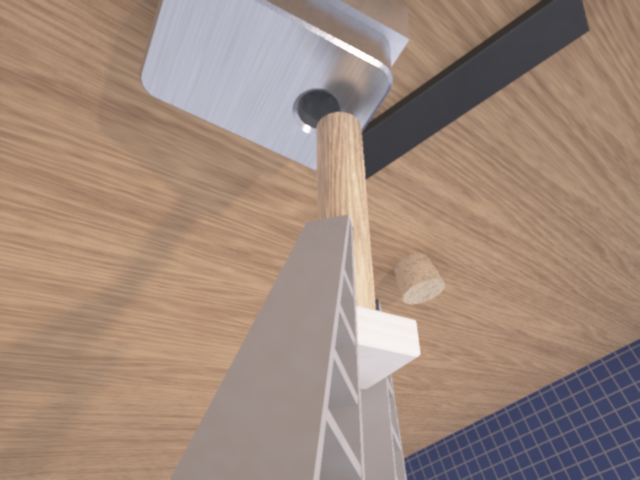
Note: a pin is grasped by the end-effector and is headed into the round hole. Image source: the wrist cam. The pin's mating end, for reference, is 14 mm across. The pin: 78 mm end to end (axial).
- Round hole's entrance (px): [318, 112]
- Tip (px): [338, 129]
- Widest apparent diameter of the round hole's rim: 44 px
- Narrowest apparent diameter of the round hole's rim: 38 px
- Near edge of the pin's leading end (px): [341, 112]
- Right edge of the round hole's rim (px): [340, 114]
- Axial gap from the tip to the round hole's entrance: 9 mm
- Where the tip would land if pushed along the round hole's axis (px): [339, 114]
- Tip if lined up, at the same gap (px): [316, 127]
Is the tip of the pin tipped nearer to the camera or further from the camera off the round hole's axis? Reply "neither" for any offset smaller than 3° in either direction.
Nearer
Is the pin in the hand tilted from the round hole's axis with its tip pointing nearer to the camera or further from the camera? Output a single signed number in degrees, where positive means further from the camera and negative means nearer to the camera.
-10
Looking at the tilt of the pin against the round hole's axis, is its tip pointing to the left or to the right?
Left
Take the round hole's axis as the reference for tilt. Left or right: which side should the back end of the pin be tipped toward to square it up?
Left
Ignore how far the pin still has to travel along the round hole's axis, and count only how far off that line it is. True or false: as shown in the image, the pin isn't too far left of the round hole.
True
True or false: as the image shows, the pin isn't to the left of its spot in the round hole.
True
